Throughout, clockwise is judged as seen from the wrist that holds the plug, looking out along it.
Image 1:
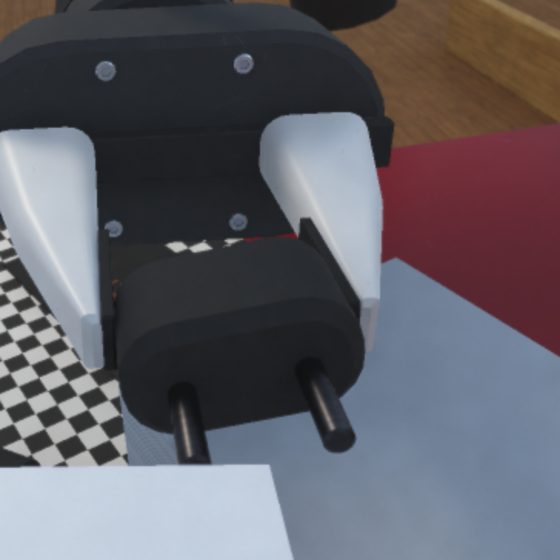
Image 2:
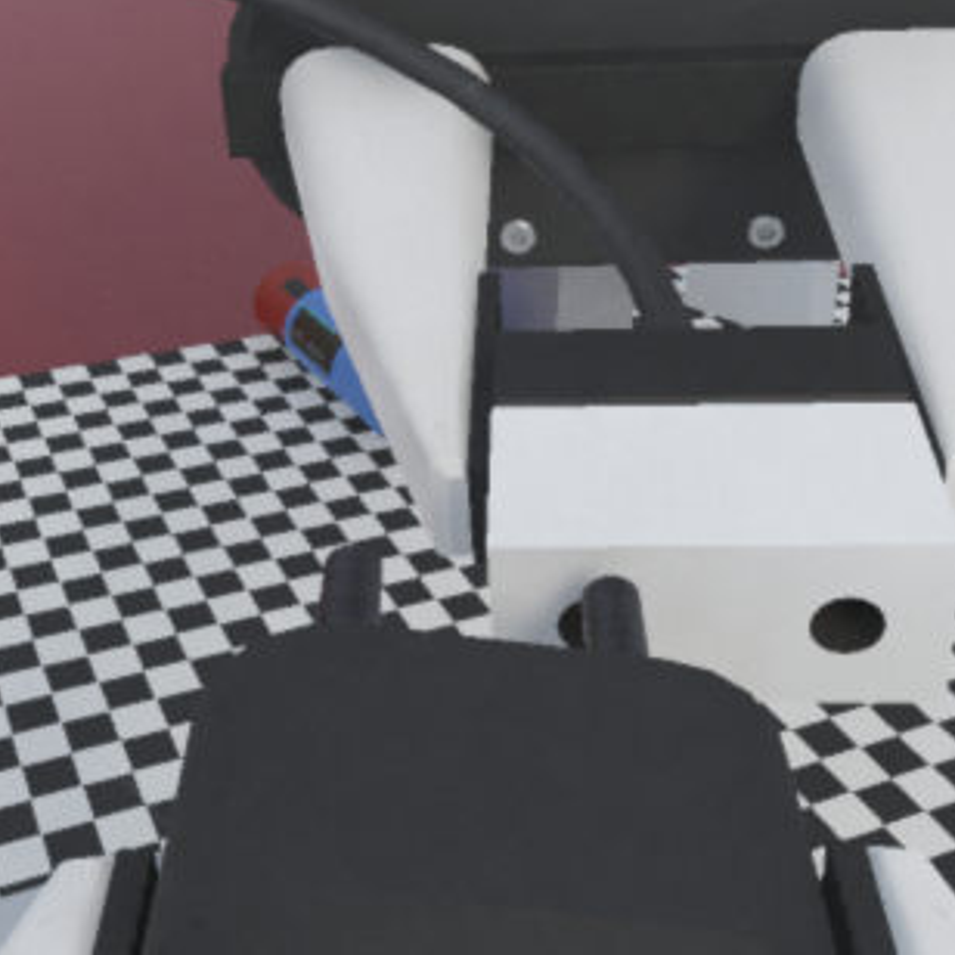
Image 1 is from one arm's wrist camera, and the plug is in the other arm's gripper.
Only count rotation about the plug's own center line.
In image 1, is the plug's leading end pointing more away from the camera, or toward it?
toward
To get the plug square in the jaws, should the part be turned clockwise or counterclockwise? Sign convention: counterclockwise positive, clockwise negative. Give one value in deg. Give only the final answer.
10
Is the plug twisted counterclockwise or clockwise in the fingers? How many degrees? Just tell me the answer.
10° clockwise
